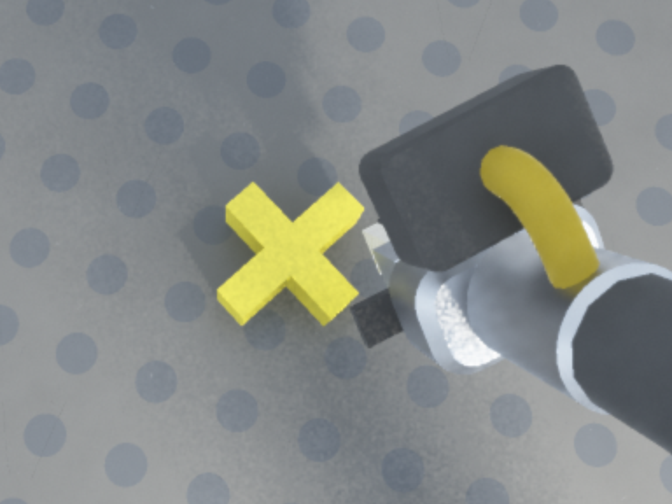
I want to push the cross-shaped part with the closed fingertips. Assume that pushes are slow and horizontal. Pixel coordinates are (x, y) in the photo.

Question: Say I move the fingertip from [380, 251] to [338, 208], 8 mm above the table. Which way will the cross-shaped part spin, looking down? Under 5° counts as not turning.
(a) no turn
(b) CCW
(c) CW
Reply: b
